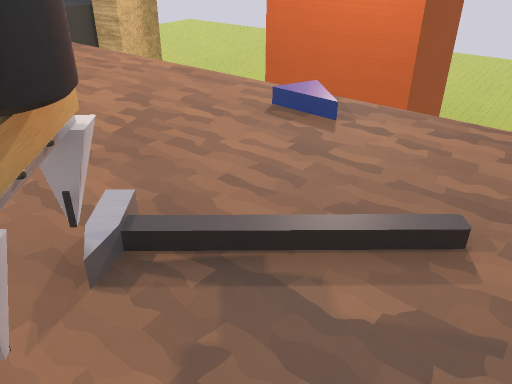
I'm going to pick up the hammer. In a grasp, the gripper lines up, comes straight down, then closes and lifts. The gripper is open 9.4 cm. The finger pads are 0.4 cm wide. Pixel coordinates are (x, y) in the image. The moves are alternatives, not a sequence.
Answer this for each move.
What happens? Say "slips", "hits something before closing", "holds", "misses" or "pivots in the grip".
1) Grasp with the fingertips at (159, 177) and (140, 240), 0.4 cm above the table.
hits something before closing
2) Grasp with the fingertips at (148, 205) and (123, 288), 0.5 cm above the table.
holds
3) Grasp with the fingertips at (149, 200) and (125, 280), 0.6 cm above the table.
holds
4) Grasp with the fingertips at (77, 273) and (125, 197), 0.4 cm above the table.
slips
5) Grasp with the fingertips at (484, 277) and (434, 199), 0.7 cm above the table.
pivots in the grip
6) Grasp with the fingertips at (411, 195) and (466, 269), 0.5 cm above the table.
pivots in the grip
